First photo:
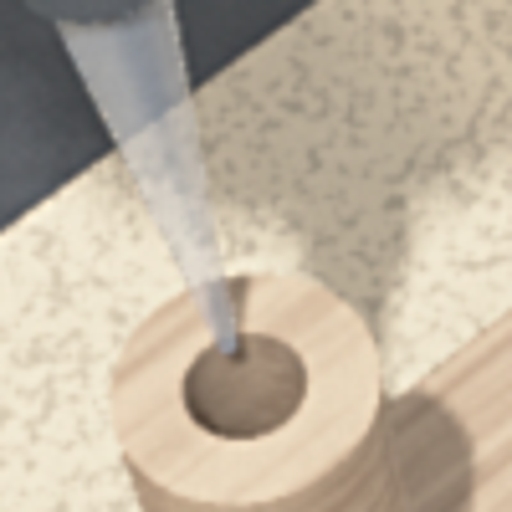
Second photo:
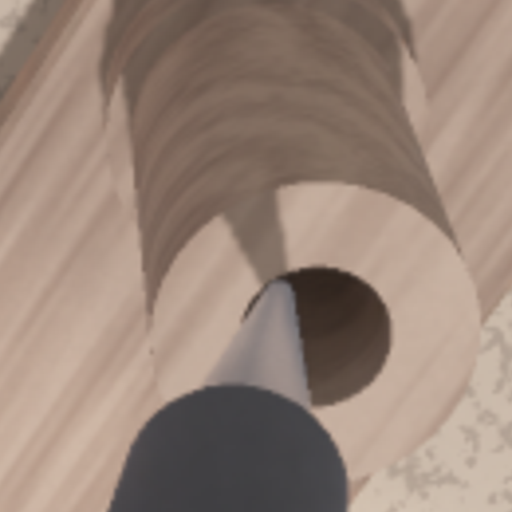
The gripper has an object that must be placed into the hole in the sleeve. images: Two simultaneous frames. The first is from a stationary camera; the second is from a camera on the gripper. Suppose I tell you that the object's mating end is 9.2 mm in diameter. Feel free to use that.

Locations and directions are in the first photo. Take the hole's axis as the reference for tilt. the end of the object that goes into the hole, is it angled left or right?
right
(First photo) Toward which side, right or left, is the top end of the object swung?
left
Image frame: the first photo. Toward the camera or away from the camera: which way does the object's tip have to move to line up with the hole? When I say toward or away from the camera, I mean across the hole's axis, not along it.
Toward
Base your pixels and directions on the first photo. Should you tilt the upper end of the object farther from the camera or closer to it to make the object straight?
closer
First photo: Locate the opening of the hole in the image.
(244, 386)
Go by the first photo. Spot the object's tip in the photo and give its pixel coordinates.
(228, 344)
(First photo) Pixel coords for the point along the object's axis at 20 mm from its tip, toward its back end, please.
(168, 170)
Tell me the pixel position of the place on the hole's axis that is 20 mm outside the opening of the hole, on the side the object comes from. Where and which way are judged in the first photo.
(208, 245)
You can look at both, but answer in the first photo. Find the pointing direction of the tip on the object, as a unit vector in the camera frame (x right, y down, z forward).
[0.19, 0.68, 0.70]
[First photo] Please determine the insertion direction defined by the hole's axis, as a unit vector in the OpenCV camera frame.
[0.10, 0.56, 0.82]
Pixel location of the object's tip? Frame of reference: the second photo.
(279, 294)
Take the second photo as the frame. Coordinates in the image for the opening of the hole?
(315, 337)
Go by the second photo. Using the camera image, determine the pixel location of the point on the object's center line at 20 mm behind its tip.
(260, 379)
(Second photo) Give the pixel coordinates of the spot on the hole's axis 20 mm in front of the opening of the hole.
(346, 470)
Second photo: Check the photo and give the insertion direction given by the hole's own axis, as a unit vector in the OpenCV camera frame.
[-0.01, -0.41, 0.91]
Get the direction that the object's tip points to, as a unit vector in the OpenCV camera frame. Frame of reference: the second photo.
[0.14, -0.28, 0.95]
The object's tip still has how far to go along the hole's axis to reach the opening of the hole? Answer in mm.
0.3 mm
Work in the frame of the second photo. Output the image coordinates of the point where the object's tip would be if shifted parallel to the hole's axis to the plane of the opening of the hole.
(278, 292)
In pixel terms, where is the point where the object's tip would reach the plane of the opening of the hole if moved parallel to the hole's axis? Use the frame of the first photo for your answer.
(228, 346)
